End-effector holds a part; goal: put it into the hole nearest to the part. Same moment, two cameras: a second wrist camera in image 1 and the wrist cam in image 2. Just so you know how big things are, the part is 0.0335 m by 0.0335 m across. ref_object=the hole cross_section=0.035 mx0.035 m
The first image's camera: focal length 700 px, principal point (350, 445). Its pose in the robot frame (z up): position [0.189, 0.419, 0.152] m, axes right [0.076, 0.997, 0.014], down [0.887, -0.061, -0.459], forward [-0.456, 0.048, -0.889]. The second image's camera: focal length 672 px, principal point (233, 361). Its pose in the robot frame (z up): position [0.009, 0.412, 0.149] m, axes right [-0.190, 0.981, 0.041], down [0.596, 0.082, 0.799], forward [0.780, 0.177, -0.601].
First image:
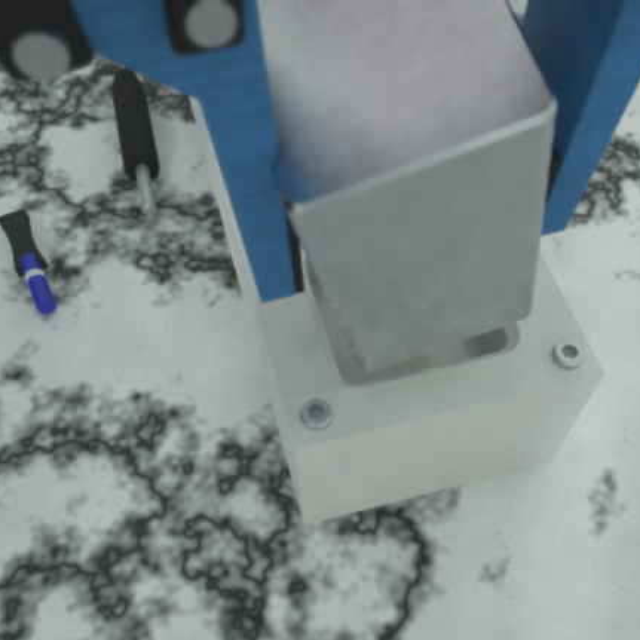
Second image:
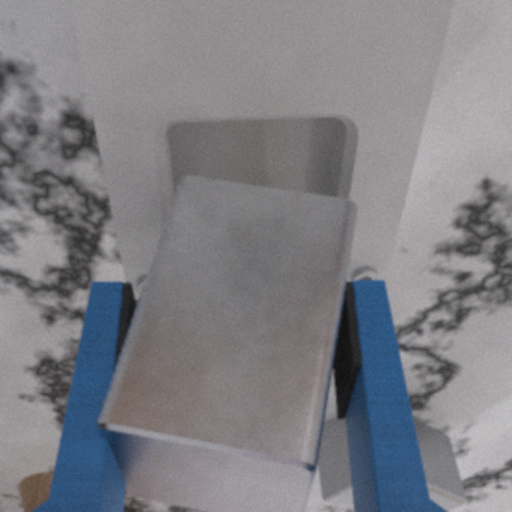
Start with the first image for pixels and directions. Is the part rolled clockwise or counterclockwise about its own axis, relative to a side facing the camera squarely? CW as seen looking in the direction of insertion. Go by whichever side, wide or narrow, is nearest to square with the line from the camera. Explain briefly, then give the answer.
Across its tip, its midline runs from (341, 300) to (501, 242)
Square to the camera, that would run from (338, 289) to (504, 252)
So it's rolled about 8° counterclockwise
Answer: Counterclockwise
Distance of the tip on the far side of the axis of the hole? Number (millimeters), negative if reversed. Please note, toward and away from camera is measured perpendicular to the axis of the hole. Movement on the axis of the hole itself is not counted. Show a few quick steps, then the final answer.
The first image: tip at (420, 271), hole at (403, 293)
The second image: tip at (265, 243), hole at (255, 200)
Let g be the gap along the axis, d the offset away from the first image's camera, and s the offset to the right in the first image
s ≈ 2.7 mm
In the first image it looks 4.4 mm out along the axis: 0.64 g + 0.77 d - 0.01 s = 4.4
In the second image it looks 8.6 mm out along the axis: 0.64 g - 0.67 d + 0.38 s = 8.6
Solving: g = 9.5 mm, d = -2.2 mm
Answer: -2.2
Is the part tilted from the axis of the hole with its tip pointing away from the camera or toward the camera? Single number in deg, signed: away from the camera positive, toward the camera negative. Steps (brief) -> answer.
If it were straight, the part would be seen about 42° from end-on
It's seen about 30° from end-on
Its back end leans 42 - 30 = 12° toward the camera, so its tip points away from the camera
Answer: +12
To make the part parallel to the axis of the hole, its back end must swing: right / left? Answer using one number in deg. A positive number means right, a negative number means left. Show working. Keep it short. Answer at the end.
Tip at (420, 271)
50 mm back along its center line: (381, 67)
If it were straight, that would be at (460, 5)
The difference has a component of 68.9 px left
At about 7.97 px/mm, that's 68.9 / 7.97 = 8.6 mm
Its back end leans asin(8.6 / 50) = 10° that way, so its tip points right
Answer: +10
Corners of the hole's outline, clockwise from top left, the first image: (299, 247), (455, 216), (515, 342), (344, 382)
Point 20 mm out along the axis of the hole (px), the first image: (412, 220)
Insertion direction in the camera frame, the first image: [-0.01, 0.46, 0.89]
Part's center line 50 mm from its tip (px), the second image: (209, 474)
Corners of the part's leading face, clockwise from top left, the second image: (182, 174), (356, 199), (334, 301), (193, 278)
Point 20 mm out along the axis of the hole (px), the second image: (261, 269)
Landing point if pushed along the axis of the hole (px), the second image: (262, 212)
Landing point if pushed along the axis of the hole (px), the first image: (415, 303)
